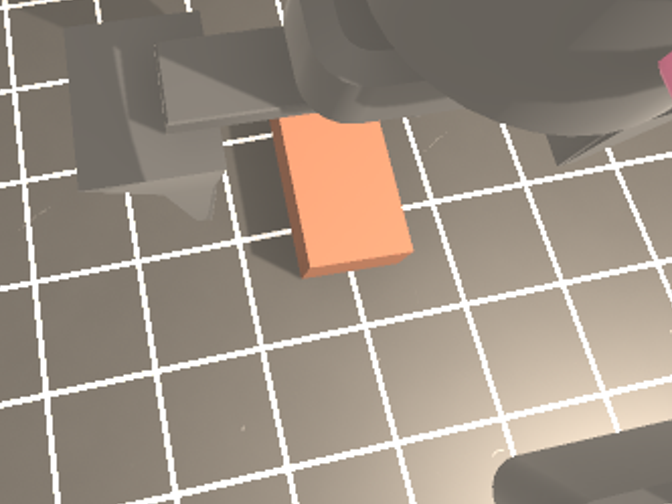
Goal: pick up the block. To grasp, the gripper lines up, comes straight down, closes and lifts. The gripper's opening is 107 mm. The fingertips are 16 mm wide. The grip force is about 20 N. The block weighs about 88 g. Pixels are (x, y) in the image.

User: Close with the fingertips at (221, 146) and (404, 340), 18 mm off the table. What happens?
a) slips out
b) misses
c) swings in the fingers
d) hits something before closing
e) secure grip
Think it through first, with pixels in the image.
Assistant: Way in: clear.
The fingers overlap it by 9 mm from their tips.
They meet a corner or a slope.
That's too steep for friction to hold.
Answer: a
